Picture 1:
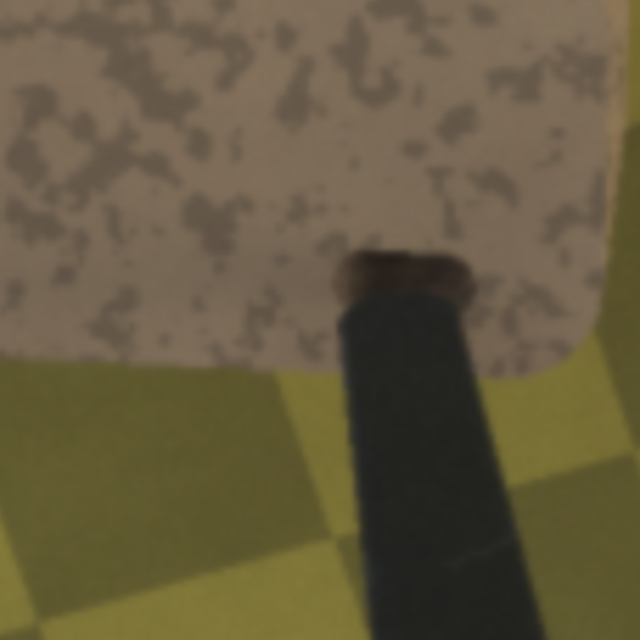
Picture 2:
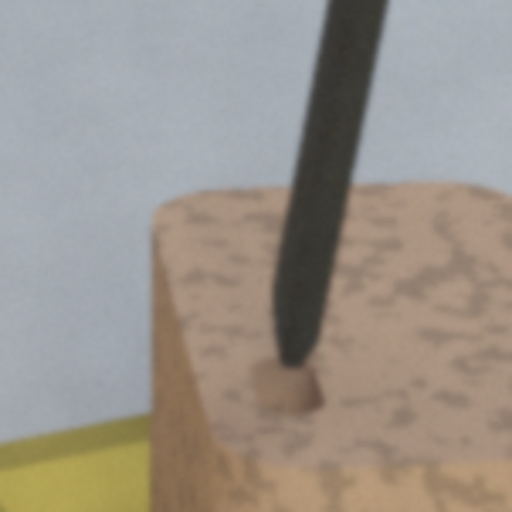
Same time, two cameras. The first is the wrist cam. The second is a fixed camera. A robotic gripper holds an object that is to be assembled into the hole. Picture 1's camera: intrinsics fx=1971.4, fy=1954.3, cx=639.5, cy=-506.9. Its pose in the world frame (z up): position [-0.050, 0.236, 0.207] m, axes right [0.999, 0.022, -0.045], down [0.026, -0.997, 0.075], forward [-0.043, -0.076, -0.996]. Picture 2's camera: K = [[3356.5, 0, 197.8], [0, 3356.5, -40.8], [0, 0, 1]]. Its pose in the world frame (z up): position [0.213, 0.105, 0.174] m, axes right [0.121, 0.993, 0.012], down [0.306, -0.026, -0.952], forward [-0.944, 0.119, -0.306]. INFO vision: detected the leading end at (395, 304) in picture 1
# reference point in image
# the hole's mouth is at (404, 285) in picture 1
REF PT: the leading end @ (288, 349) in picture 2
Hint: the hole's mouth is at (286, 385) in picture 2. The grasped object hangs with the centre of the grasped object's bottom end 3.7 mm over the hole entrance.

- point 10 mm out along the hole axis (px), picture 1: (384, 341)
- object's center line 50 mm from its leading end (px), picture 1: (451, 603)
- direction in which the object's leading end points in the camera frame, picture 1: [-0.19, 0.03, 0.98]
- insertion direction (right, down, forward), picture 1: [0.04, -0.07, 1.00]
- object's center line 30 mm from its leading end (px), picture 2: (340, 87)
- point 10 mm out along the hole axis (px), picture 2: (289, 288)
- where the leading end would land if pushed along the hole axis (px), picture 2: (287, 384)
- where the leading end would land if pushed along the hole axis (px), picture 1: (402, 284)

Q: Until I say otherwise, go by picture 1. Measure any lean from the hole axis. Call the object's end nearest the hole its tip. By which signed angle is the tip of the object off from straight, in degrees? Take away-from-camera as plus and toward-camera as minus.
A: +10°

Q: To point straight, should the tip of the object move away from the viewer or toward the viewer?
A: toward

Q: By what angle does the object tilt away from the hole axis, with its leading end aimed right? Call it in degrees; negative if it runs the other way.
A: -11

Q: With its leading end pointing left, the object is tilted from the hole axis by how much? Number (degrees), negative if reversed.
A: +11
